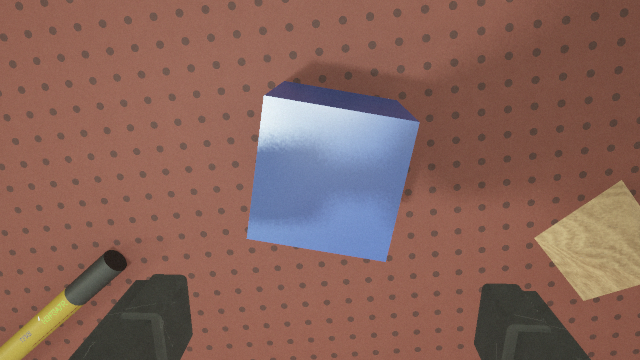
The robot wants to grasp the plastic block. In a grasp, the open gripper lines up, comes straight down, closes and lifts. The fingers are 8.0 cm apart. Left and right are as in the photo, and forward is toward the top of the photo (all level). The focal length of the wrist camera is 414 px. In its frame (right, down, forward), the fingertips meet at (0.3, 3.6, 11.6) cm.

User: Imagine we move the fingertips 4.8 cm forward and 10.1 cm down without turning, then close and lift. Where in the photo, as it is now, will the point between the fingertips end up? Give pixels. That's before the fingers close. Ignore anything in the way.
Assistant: (335, 93)

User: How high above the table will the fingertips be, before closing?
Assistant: 3.7 cm

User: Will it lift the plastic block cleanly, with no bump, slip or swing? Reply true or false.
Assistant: true

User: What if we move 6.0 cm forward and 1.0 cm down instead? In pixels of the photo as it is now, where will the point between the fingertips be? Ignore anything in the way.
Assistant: (334, 89)

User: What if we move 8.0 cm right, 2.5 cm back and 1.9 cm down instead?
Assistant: (571, 345)

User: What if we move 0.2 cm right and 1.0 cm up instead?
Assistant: (339, 333)

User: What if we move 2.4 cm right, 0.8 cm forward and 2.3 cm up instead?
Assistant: (441, 345)

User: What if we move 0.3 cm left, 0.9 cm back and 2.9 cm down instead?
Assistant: (324, 282)

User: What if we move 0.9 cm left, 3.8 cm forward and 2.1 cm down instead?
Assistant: (303, 159)

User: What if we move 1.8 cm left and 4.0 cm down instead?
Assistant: (284, 244)

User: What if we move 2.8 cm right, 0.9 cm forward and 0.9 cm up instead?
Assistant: (445, 304)
